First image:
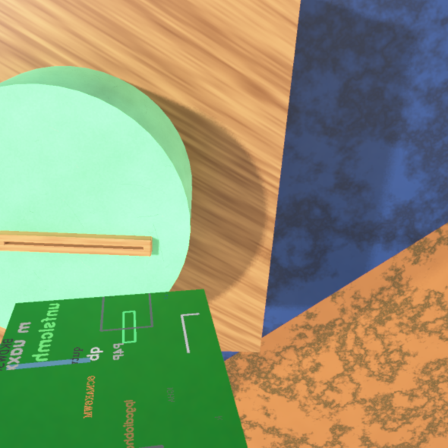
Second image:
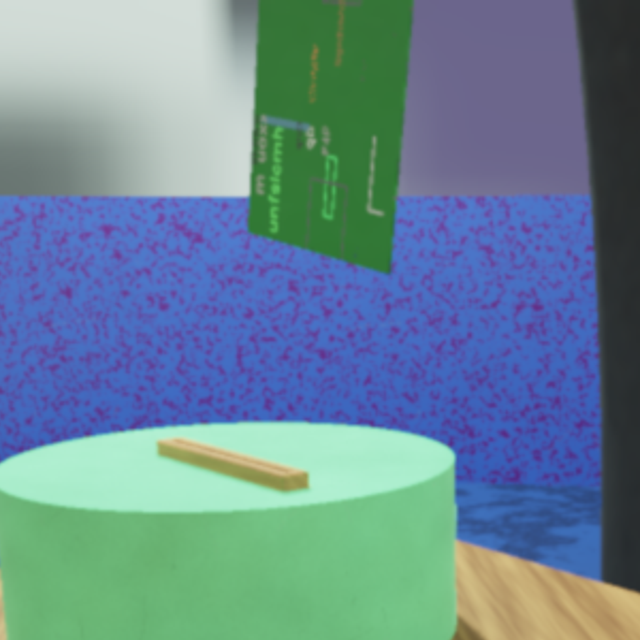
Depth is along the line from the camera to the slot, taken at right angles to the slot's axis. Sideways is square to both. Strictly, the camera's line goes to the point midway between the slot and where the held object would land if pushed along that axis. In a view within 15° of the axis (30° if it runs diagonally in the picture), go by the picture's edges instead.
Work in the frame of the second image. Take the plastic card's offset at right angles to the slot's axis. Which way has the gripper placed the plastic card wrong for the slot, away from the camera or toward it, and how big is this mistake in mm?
Toward the camera, 14 mm.
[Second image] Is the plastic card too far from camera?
No
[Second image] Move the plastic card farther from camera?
Yes
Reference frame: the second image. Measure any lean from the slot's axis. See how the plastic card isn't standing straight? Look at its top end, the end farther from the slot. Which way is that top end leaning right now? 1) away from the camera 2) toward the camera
2
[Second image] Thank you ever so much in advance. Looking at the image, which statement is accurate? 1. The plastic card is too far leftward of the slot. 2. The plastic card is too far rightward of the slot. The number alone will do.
2
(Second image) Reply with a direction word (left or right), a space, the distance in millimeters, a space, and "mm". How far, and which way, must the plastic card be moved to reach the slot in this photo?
left 22 mm
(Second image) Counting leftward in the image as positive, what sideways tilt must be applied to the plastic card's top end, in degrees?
6°
